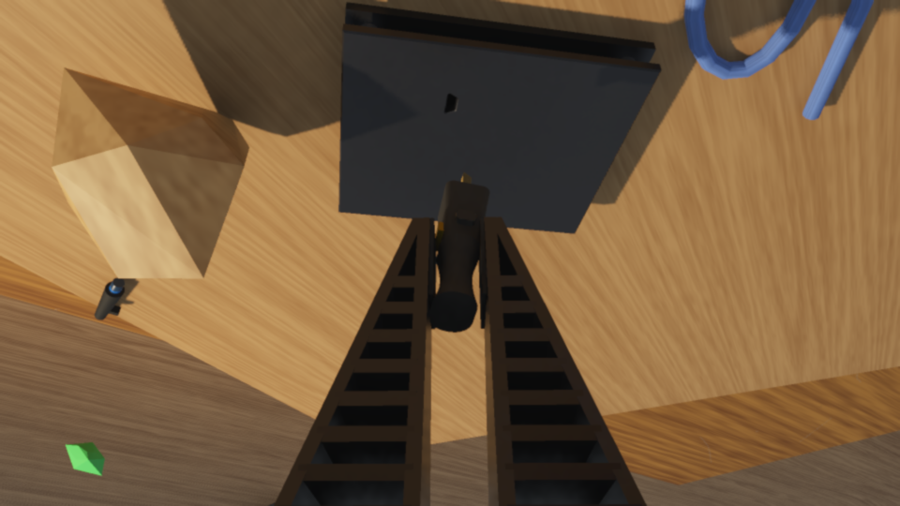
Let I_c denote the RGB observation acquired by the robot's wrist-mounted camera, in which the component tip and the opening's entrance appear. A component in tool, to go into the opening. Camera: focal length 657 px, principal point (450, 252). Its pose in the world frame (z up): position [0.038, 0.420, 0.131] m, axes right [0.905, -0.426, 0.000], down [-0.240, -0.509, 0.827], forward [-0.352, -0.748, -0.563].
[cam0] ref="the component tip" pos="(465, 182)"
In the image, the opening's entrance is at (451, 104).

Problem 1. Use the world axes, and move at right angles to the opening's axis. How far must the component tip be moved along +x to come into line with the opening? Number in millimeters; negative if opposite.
-3
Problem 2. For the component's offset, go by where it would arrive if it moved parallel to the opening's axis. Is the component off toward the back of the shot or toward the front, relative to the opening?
Toward the back
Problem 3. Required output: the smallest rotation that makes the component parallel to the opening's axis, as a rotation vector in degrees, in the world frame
[12, 0, 0]
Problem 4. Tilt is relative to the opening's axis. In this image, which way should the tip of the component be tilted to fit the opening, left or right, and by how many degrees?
Left, 4 degrees
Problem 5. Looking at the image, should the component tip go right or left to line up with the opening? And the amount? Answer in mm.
3 mm left
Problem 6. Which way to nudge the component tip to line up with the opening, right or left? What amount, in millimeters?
3 mm left
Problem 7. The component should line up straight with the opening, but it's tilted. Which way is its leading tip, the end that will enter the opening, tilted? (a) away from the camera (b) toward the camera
a
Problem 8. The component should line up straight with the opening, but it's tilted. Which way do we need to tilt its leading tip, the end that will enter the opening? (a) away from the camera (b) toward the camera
b
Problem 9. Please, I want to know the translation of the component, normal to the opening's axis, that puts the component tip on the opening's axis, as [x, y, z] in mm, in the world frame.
[-2.5, 1.9, 0.0]
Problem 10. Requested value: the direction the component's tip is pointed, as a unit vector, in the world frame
[-0.01, -0.20, -0.98]
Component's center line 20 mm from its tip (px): (459, 244)
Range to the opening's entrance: 16.5 cm
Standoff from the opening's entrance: 25 mm
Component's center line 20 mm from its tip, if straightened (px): (466, 256)
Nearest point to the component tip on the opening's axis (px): (451, 181)
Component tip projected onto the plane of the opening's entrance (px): (464, 106)
